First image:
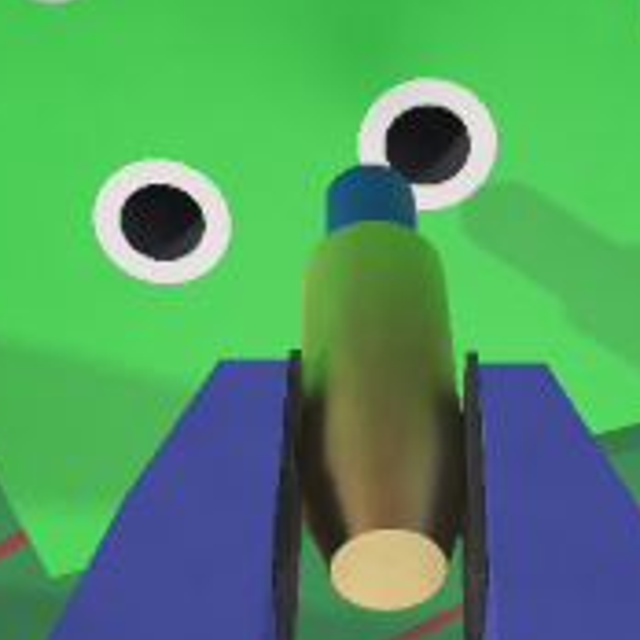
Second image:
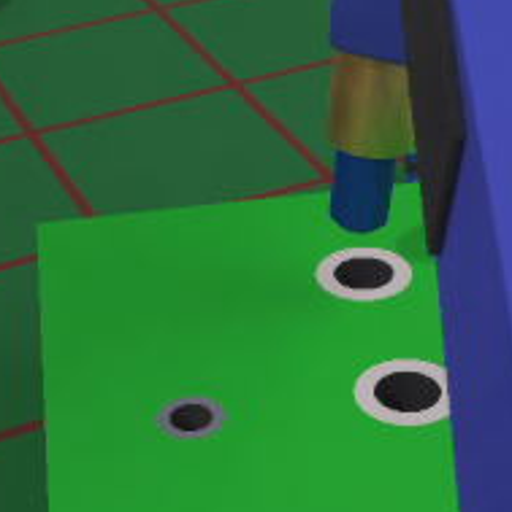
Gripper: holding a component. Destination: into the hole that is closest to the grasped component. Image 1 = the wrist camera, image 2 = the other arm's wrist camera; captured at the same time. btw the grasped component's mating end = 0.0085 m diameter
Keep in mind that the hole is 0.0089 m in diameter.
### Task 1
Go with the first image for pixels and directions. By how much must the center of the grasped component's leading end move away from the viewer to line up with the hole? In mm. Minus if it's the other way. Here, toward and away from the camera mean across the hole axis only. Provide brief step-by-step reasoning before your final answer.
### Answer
The first image: tip at (369, 195), hole at (427, 145)
The second image: tip at (357, 222), hole at (363, 273)
Let g be the gap along the axis, d the offset away from the first image's camera, and s the offset to the right in the first image
s ≈ -6.0 mm
In the first image it looks 3.9 mm out along the axis: 0.38 g + 0.92 d + 0.05 s = 3.9
In the second image it looks 7.1 mm out along the axis: 0.84 g - 0.02 d + 0.55 s = 7.1
Solving: g = 12.4 mm, d = -0.5 mm
Answer: 0.5
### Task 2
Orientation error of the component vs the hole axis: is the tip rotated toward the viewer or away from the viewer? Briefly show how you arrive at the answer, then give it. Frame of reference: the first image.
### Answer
If it were straight, the component would be seen about 24° from end-on
It's seen about 32° from end-on
Its tail end leans 32 - 24 = 8° away from the viewer, so its tip points toward the viewer
Answer: toward
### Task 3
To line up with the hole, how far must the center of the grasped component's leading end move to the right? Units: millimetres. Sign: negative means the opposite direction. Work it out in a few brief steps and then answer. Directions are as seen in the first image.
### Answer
Tip at (369, 195), hole at (427, 145)
Gap along the axis ≈ 12.4 mm
Pushed straight in, it lands at (368, 144)
Its miss has a component of 58.8 px to the left
Scale that way ≈ 9.83 px/mm
Offset = 58.8 / 9.83 = 6.0 mm
Answer: 6.0
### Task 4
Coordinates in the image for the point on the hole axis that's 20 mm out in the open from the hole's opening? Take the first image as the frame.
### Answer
(437, 230)
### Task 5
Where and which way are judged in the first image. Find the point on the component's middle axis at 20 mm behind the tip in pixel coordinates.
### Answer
(376, 322)
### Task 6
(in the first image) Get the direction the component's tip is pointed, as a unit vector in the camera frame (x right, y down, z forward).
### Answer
[-0.05, -0.65, 0.75]
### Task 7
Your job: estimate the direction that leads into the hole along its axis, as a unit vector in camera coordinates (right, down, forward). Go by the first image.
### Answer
[-0.04, -0.54, 0.84]
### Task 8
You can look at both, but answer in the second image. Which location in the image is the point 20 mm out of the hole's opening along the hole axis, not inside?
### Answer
(361, 154)
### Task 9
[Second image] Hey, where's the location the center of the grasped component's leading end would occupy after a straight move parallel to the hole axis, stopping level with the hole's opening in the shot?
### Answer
(359, 296)
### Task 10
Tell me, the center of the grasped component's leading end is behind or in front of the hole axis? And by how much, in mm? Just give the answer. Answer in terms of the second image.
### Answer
6.0 mm in front
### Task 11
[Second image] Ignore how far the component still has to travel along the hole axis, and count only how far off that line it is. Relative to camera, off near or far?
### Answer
Near
